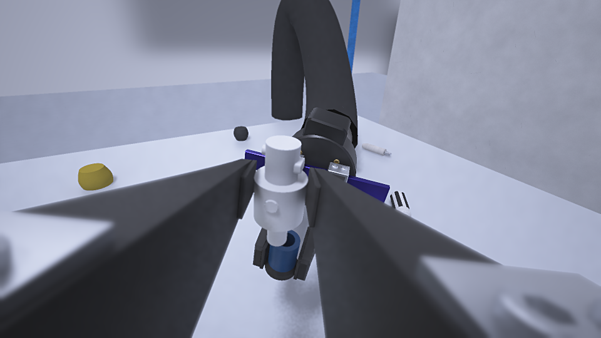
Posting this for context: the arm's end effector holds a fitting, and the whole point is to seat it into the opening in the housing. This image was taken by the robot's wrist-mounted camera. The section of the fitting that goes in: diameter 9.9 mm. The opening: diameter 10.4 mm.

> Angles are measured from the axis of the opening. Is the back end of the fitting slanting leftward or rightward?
It slants leftward.
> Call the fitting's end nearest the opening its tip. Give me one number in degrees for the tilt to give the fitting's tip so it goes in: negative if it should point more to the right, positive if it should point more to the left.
+3°
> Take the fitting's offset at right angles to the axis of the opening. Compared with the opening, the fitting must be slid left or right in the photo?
Right
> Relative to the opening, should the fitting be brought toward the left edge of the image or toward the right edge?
It should be brought toward the right edge.
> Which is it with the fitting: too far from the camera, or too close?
Too close to the camera, 7 mm.
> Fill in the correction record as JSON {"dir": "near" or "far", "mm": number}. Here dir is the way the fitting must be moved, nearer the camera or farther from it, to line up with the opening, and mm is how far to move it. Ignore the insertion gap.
{"dir": "far", "mm": 7}
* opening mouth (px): (285, 239)
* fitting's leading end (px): (276, 239)
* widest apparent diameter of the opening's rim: 19 px
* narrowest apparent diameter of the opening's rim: 14 px
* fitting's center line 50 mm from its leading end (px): (283, 150)
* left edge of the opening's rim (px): (276, 237)
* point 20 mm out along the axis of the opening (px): (290, 211)
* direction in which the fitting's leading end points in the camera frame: [-0.10, 0.87, 0.49]
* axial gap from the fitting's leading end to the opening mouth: 6 mm
